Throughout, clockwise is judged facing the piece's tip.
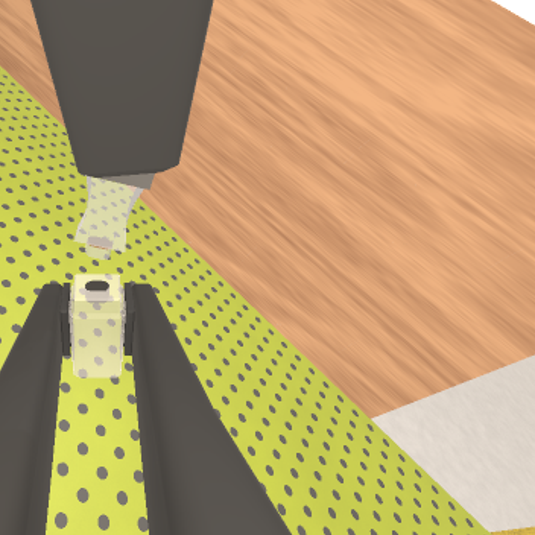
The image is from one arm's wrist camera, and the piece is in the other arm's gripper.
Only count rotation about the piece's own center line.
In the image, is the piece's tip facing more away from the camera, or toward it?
Away
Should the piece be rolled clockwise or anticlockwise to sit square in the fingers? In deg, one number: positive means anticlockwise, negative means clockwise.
-6
